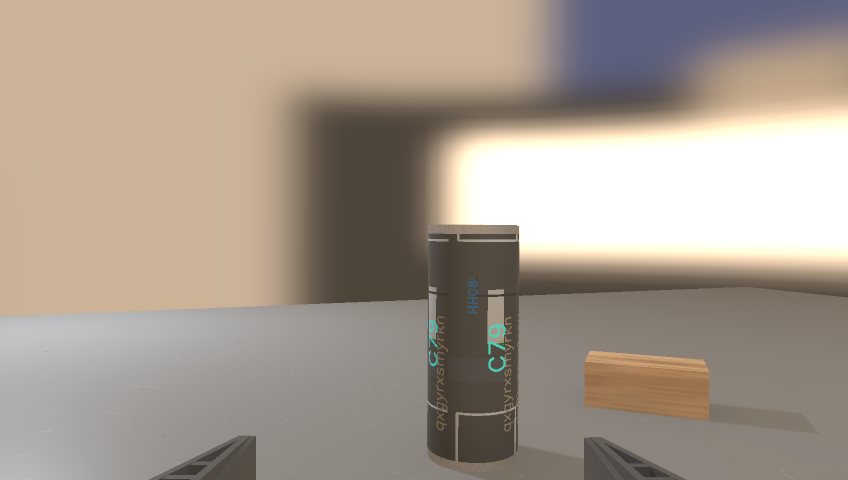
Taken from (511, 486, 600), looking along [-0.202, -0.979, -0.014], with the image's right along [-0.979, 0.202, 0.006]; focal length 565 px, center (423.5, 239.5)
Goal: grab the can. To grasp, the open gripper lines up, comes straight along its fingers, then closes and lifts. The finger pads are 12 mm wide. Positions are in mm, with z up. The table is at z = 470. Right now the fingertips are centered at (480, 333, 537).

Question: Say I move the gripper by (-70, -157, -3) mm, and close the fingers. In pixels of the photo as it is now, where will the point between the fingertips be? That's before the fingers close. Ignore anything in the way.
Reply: (485, 347)

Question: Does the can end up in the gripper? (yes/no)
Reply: yes

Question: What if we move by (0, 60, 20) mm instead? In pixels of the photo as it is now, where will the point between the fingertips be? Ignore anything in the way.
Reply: (487, 479)

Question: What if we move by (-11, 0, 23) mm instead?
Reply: (458, 371)

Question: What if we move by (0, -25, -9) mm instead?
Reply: (404, 453)

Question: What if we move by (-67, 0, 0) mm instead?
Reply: (638, 441)
